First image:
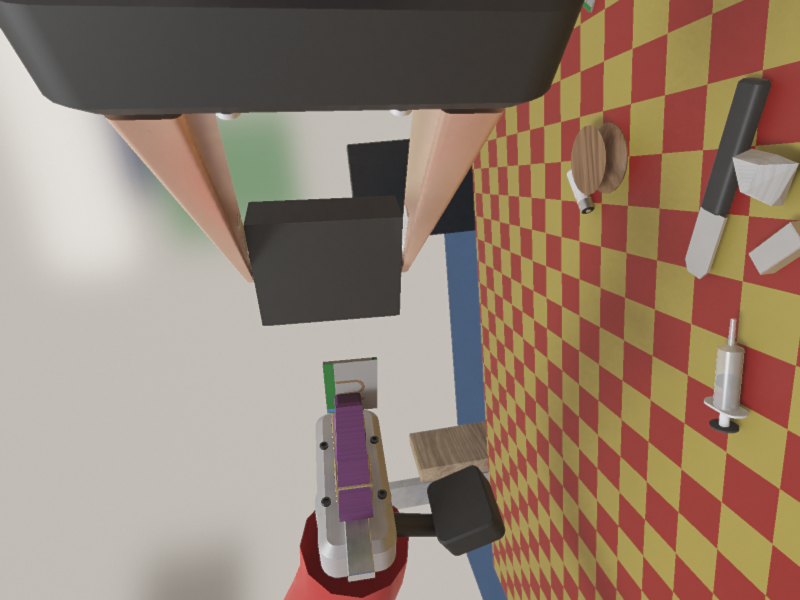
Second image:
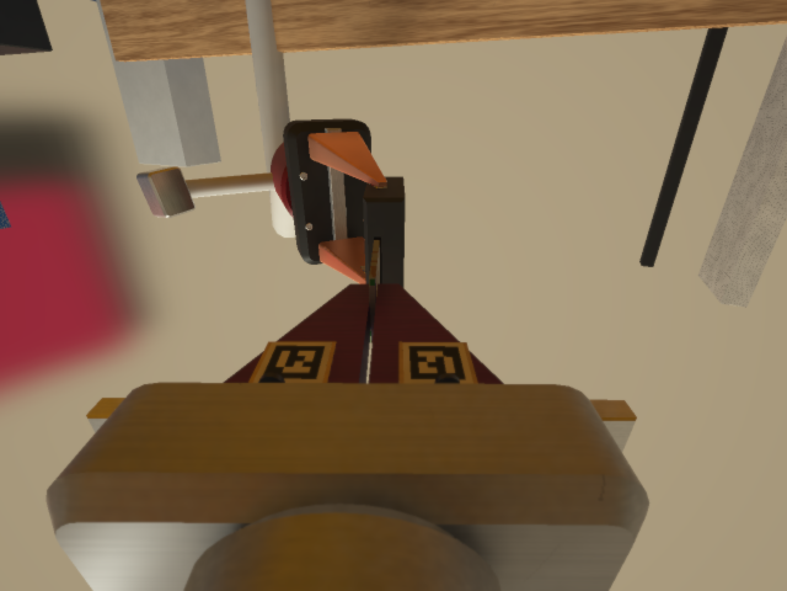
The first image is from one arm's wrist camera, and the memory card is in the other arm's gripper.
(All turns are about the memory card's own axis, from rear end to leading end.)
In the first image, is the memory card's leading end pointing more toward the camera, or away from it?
toward
